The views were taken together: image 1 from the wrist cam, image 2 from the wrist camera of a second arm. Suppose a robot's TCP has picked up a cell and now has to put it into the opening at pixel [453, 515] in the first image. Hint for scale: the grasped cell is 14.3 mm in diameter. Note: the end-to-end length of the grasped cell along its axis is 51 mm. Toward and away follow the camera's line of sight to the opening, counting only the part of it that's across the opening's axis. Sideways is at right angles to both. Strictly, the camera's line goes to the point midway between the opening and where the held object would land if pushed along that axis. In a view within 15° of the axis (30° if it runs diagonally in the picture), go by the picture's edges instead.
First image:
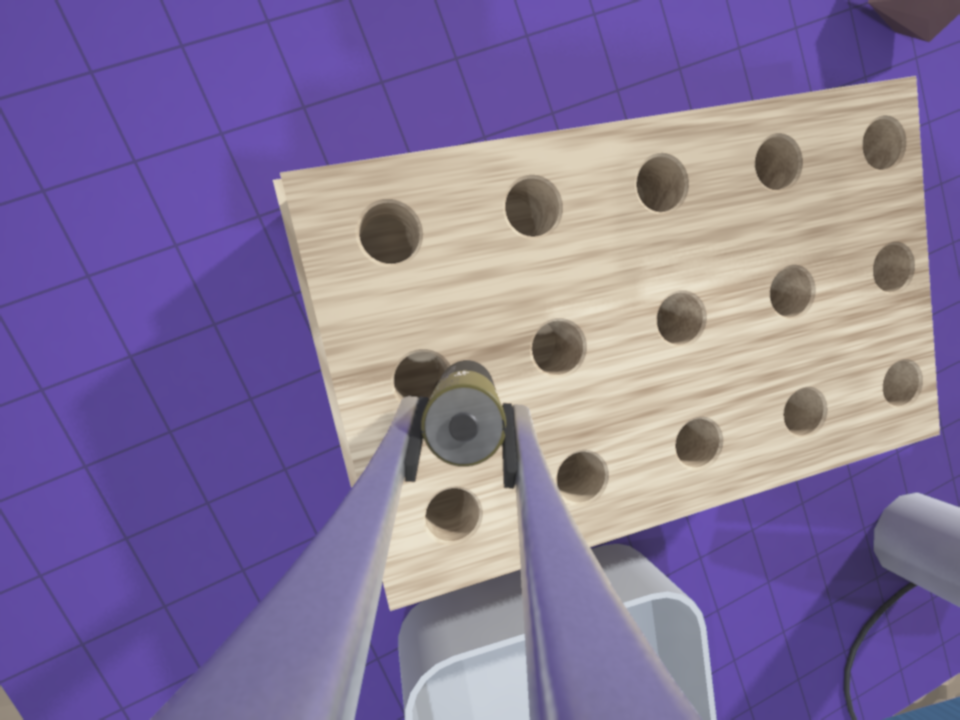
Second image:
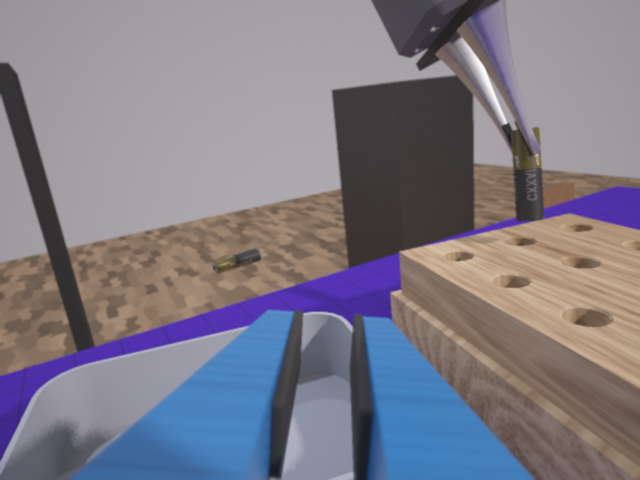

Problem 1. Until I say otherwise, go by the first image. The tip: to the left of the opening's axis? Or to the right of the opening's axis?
right

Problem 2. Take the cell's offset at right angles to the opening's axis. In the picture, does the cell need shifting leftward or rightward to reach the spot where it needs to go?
It needs shifting leftward.

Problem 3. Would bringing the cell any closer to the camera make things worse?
Yes

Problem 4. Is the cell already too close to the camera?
Yes

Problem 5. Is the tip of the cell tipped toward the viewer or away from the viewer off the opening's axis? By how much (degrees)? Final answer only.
7° away

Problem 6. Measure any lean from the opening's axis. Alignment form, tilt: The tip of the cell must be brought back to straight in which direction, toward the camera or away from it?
The tip must be brought back 7° toward the camera.

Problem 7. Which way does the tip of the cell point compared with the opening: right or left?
Right
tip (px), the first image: (466, 386)
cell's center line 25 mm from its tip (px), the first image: (465, 401)
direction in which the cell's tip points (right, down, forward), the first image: [-0.02, -0.08, 1.00]
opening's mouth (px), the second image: (457, 255)
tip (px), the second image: (530, 220)
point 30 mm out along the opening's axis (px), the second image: (456, 203)
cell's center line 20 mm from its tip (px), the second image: (528, 184)
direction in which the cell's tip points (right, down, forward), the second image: [0.10, 0.99, 0.10]
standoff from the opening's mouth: 15 mm
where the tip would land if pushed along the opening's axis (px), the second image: (529, 245)
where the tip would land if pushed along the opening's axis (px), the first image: (457, 378)
